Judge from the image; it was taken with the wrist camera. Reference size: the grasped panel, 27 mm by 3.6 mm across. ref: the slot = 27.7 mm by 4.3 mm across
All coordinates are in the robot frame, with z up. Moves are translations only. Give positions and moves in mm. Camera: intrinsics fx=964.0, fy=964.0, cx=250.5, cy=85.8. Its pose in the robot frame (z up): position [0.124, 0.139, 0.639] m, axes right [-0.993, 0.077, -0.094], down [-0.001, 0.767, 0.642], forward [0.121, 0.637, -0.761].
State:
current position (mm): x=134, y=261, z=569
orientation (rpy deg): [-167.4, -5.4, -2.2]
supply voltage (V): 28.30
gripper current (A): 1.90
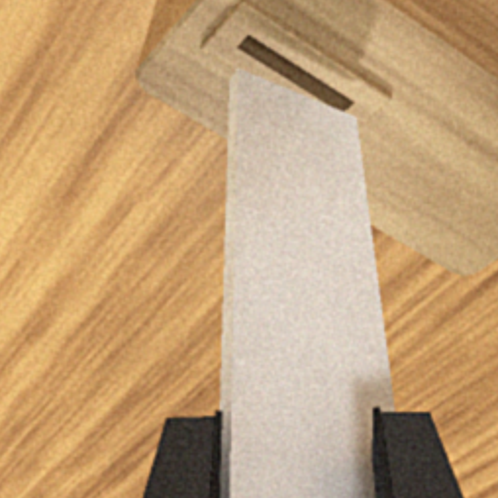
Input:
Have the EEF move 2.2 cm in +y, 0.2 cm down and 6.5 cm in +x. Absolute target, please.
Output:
x=199, y=283, z=567
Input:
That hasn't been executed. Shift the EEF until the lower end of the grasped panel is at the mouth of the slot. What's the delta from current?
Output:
x=0, y=0, z=-8
